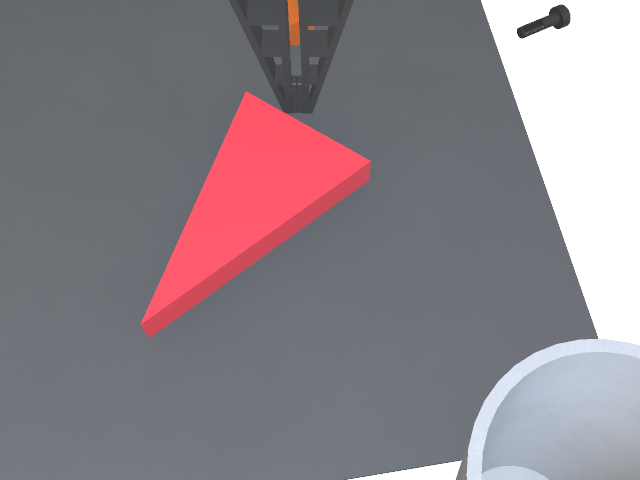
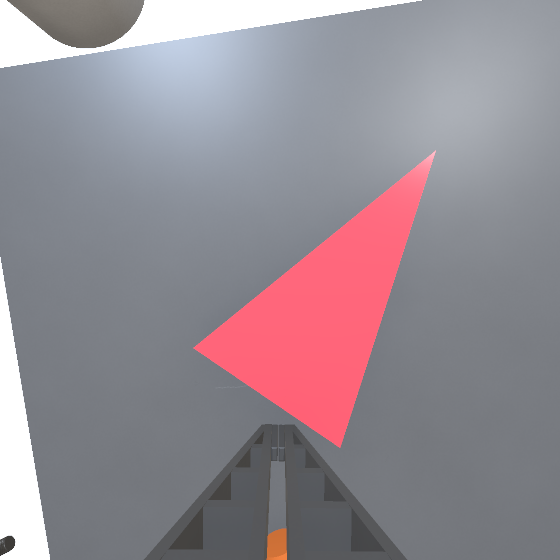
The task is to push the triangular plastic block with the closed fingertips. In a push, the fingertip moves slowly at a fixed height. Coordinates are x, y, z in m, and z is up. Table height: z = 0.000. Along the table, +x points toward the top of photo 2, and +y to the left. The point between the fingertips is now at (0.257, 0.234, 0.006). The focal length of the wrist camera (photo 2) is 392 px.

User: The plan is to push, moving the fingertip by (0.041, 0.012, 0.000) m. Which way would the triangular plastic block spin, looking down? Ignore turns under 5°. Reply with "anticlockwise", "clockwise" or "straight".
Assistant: clockwise
